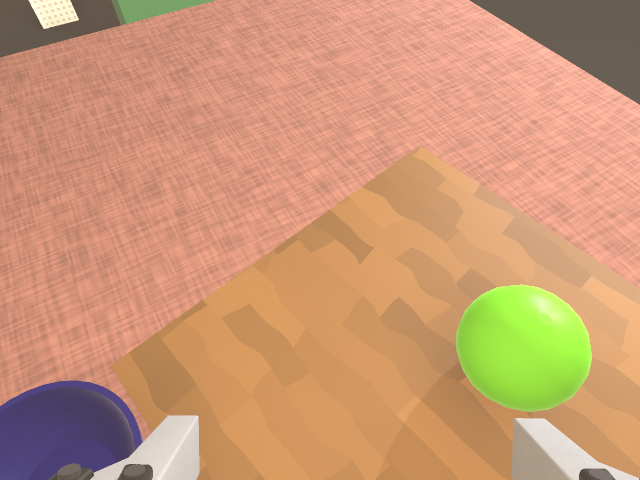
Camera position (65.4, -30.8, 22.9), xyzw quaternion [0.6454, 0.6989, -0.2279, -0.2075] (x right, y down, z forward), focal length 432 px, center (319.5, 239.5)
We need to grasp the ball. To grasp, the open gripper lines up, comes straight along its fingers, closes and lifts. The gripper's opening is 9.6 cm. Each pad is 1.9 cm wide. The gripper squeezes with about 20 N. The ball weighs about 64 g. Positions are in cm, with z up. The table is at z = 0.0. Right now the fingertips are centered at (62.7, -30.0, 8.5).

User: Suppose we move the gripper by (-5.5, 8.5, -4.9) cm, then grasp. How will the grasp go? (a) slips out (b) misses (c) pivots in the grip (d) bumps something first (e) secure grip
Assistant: e
